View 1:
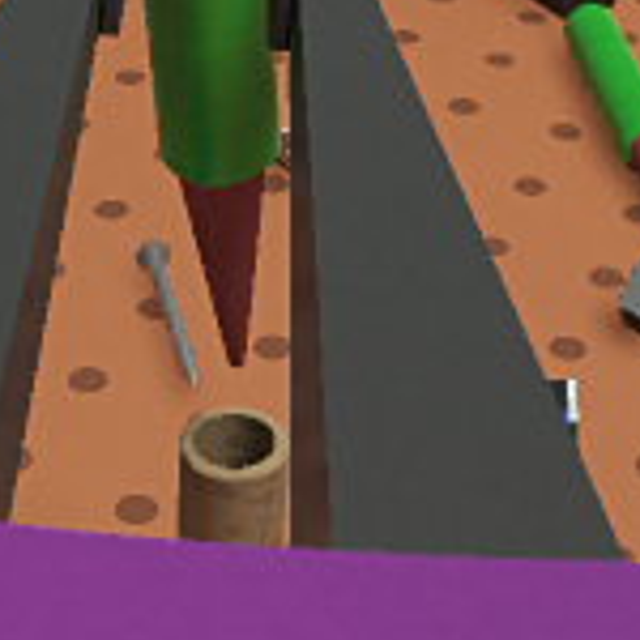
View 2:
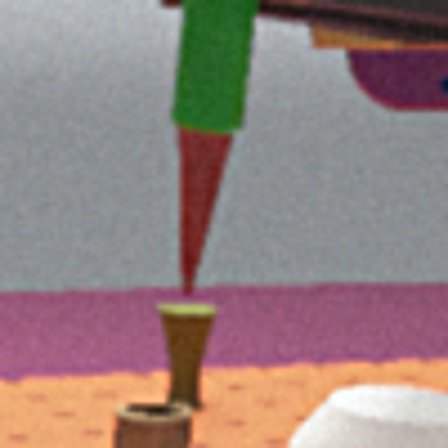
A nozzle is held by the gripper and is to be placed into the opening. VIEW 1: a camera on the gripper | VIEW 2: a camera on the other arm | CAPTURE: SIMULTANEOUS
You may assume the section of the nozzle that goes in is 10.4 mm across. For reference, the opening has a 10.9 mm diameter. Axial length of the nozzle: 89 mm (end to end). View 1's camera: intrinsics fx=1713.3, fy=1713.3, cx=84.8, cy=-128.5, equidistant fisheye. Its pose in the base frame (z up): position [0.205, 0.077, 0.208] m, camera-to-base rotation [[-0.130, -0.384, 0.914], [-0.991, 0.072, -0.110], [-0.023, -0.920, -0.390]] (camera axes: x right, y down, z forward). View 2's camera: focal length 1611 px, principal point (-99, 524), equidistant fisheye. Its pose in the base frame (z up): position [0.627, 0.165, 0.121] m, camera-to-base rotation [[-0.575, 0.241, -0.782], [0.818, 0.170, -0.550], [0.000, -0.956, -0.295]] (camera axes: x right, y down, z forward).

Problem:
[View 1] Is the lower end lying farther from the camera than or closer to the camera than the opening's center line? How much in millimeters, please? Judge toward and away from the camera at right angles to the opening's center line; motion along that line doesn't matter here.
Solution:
8 mm closer

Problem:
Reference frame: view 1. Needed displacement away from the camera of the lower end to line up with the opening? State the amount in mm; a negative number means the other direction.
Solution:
8

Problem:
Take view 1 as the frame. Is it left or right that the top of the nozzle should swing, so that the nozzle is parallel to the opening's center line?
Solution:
right

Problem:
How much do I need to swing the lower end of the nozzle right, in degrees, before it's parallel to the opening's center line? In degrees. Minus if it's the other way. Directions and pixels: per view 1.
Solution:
-5

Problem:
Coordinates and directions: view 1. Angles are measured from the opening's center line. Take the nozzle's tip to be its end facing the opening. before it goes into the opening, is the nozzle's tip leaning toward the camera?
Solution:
no
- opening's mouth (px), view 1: (234, 440)
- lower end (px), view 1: (236, 362)
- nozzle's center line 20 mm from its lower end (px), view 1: (226, 230)
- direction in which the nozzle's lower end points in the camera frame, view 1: [0.11, 0.90, 0.42]
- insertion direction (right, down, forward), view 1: [0.02, 0.92, 0.39]
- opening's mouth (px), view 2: (153, 409)
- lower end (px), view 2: (186, 295)
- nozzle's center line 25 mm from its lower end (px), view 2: (202, 160)
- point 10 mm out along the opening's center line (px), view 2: (155, 355)
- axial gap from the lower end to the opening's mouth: 20 mm
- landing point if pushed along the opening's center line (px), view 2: (181, 402)
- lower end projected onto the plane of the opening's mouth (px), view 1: (232, 483)

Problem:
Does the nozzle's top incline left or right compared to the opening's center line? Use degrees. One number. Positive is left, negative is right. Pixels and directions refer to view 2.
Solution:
-5
